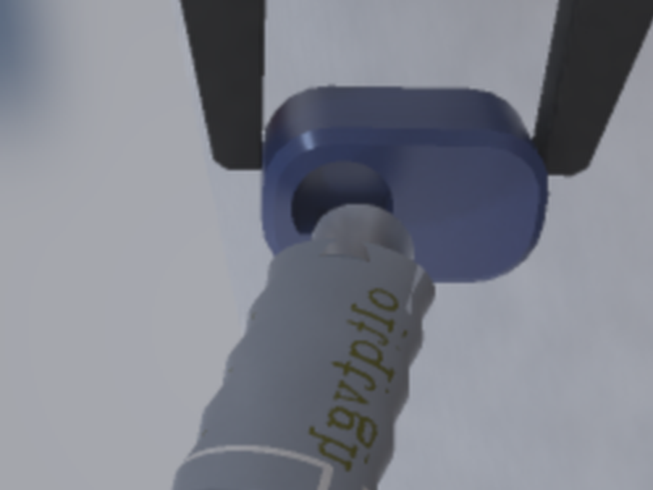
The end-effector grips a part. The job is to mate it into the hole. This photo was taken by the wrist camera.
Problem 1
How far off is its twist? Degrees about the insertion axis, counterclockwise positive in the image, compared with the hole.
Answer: +3

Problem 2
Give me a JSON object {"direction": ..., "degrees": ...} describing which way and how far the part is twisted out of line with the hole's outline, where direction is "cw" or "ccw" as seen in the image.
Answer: {"direction": "ccw", "degrees": 3}

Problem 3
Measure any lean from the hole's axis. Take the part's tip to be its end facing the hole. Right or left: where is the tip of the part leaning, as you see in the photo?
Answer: right

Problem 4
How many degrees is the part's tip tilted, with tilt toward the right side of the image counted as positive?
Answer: 16°

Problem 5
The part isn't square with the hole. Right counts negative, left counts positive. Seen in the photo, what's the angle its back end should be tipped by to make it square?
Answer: -16°

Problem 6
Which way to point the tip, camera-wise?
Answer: Away from the camera.

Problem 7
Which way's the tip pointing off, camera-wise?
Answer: Toward the camera.

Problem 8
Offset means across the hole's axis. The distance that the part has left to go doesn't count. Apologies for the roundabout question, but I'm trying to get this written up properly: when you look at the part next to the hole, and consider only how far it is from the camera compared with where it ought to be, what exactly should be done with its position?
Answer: Move it closer to the camera

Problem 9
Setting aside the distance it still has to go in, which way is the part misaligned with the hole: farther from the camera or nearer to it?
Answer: Farther

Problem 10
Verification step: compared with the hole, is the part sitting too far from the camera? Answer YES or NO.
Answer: YES

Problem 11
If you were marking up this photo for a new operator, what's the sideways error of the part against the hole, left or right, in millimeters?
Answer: Right, 2 mm
